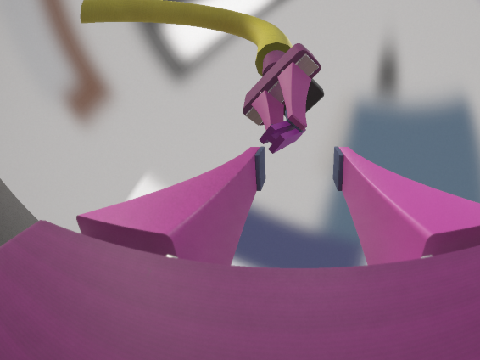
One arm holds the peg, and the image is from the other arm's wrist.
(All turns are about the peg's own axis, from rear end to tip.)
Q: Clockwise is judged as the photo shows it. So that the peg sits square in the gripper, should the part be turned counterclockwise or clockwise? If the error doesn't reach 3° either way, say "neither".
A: clockwise
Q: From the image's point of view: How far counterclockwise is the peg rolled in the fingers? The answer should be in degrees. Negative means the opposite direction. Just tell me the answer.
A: +6
